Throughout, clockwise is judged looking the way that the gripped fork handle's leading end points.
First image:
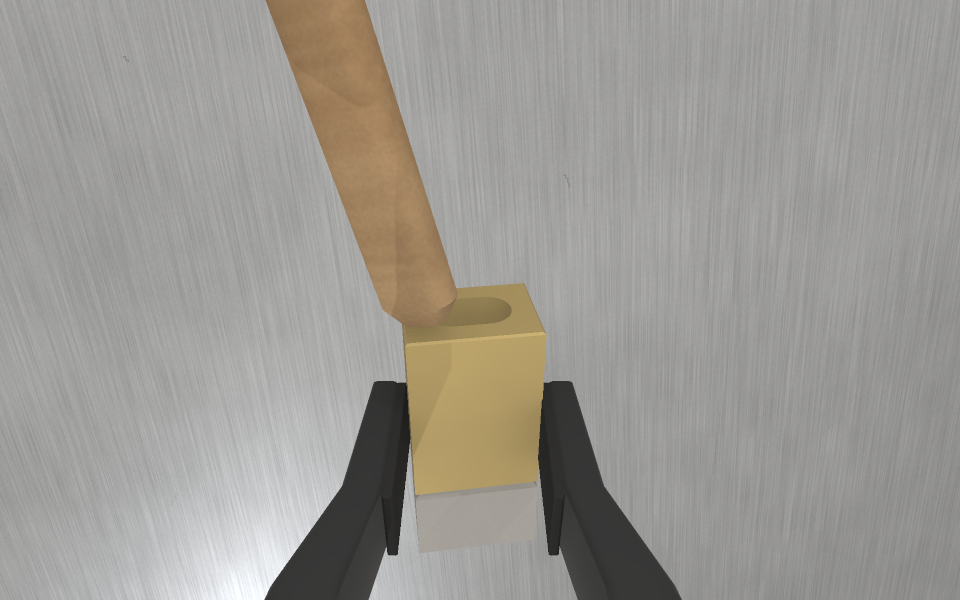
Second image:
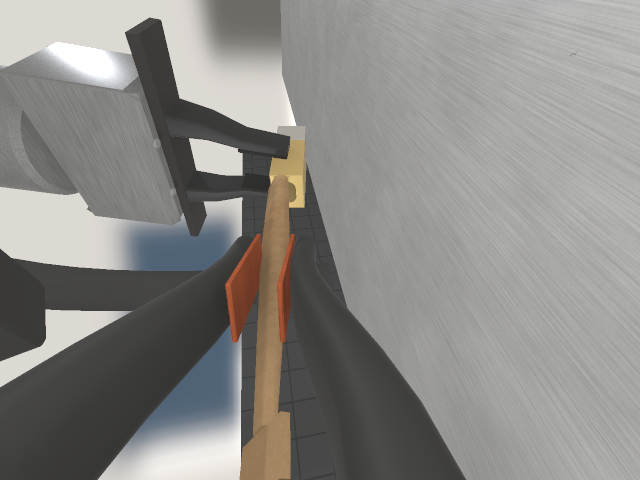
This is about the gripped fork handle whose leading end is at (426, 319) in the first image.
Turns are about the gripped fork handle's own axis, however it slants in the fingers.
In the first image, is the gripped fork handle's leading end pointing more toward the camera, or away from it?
away
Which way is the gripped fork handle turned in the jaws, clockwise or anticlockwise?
clockwise
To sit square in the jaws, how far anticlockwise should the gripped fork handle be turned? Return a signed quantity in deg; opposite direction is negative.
31.2
